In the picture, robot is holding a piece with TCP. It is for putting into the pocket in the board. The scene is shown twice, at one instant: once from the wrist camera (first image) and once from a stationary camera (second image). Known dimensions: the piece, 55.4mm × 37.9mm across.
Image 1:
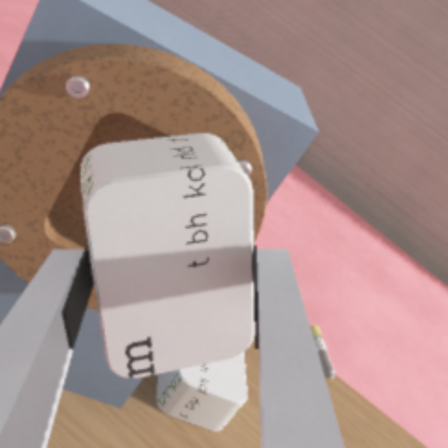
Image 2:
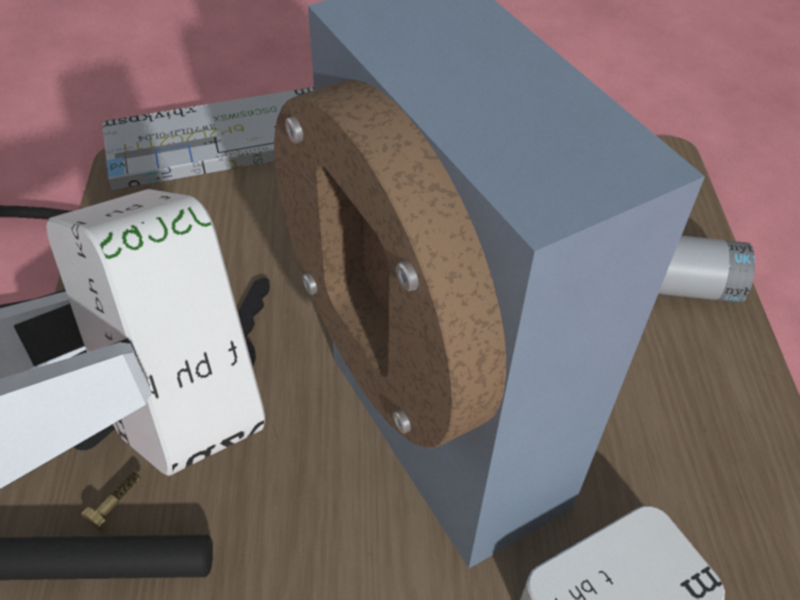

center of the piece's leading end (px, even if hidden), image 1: (162, 233)
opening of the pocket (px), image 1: (123, 197)
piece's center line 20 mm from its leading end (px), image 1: (174, 272)
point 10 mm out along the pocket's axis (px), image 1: (120, 213)
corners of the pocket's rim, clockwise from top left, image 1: (106, 103), (214, 158), (138, 277), (37, 235)
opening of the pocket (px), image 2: (353, 276)
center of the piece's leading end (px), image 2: (204, 308)
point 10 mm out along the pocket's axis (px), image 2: (319, 290)
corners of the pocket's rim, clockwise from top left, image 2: (314, 153), (389, 250), (388, 387), (325, 295)
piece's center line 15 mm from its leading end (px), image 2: (142, 332)
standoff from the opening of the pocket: 41.8 mm
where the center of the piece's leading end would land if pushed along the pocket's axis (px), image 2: (364, 243)
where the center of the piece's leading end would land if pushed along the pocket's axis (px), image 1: (168, 163)

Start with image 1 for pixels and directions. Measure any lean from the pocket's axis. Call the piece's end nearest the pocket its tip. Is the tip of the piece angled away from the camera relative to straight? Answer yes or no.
yes

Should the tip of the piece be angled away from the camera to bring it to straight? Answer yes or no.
no

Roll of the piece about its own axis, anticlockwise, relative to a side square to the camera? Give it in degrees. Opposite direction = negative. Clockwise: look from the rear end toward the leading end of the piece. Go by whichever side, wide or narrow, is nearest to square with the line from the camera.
-11.1

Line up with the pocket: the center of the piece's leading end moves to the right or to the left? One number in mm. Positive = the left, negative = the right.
13.0

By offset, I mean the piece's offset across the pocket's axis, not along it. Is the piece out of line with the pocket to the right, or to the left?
right

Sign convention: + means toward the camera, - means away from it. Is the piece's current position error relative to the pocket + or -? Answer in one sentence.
The error is +.

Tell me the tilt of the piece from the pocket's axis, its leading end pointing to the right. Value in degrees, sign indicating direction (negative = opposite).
-10.5

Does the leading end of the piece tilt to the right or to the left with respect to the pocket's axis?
left

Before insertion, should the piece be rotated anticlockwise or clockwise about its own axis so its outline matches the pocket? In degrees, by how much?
clockwise, 31.6°

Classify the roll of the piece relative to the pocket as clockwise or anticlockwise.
anticlockwise

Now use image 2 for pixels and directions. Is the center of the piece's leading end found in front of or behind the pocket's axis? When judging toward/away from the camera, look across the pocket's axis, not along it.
in front

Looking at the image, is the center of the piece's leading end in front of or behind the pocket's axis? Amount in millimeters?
in front, 19.2 mm

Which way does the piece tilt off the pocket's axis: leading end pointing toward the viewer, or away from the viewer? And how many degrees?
away, 12.5°

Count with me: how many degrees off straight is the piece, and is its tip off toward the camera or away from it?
12.5 degrees, away from the camera.
